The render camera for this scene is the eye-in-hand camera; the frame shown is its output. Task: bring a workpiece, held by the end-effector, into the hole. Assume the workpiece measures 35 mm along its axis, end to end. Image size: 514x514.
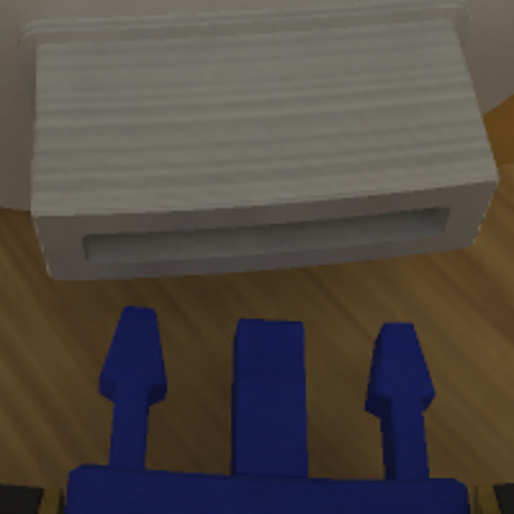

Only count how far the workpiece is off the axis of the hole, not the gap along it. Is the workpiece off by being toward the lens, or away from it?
Away from the lens, 17.8 mm.
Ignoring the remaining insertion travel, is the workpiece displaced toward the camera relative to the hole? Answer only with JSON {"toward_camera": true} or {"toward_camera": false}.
{"toward_camera": false}
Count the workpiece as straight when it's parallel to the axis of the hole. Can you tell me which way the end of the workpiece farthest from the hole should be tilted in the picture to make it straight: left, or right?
Right
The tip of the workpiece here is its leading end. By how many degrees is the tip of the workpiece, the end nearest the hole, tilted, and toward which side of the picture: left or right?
6° to the right
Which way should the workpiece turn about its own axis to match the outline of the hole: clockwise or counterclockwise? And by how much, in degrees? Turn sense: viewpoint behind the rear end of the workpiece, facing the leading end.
counterclockwise, 6 deg
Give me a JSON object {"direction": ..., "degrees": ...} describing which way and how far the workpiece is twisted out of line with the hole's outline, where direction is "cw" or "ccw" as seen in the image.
{"direction": "cw", "degrees": 6}
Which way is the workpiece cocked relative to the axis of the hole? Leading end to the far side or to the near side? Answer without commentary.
far side
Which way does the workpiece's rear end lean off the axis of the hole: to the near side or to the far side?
near side
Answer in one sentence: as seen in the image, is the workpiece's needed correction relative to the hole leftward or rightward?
Its needed correction is rightward.
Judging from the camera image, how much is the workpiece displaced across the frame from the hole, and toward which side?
1.3 mm toward the left
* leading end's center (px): [267, 329]
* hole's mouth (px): [268, 239]
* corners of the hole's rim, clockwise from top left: [80, 234], [452, 204], [442, 234], [86, 263]
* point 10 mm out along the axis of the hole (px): [280, 328]
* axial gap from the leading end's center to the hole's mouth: 2.5 mm
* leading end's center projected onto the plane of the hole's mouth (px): [265, 309]
